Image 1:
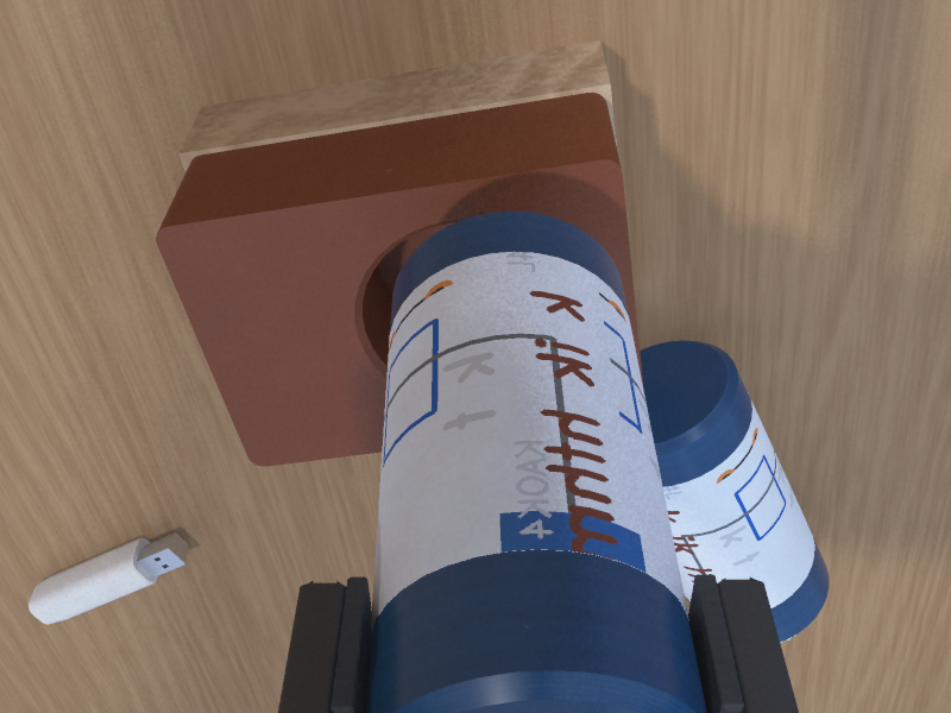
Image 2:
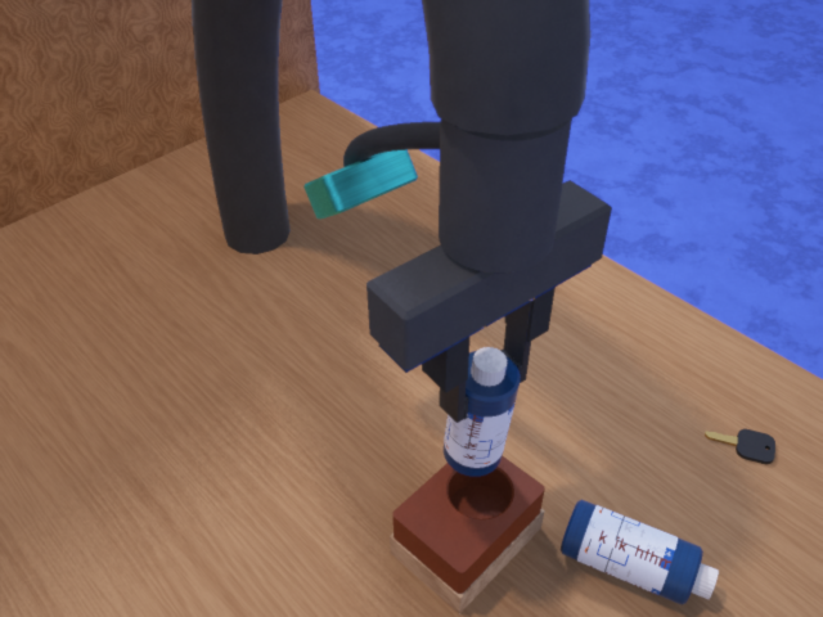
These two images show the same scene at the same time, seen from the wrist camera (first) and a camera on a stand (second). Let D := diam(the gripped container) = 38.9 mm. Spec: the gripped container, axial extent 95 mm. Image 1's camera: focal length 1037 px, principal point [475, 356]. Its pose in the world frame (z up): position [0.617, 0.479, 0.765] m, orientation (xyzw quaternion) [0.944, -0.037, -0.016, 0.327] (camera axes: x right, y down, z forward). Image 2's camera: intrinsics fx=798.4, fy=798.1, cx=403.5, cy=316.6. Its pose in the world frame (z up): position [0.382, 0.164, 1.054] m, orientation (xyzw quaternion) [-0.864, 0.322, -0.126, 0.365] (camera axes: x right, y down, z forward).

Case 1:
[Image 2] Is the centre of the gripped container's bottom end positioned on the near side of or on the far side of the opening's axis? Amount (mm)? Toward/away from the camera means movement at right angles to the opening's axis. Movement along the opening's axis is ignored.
16.6 mm to the far side
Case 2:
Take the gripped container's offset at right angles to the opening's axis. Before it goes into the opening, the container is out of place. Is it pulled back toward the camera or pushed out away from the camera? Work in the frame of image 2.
Pushed out
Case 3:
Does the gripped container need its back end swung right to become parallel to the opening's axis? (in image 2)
No
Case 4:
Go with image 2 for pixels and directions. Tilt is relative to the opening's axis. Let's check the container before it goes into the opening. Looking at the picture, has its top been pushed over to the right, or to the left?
Right
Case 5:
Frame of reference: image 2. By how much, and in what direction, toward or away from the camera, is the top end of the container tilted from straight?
2° toward the camera
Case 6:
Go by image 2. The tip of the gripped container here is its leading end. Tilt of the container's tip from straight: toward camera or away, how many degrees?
Away, 2°
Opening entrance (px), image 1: [471, 320]
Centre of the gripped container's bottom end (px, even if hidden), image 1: [507, 300]
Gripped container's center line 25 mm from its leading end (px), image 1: [514, 404]
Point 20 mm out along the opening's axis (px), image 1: [470, 387]
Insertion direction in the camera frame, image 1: [0.01, -0.62, 0.79]
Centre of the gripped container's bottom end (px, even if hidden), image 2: [472, 452]
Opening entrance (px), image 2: [480, 489]
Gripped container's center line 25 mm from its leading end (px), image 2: [476, 430]
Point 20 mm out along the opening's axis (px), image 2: [481, 472]
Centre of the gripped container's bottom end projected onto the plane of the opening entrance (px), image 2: [471, 467]
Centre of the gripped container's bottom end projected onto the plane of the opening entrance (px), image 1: [505, 245]
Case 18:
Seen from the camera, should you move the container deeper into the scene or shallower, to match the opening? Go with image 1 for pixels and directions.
Deeper
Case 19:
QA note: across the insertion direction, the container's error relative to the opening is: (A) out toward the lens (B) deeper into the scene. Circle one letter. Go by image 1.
A
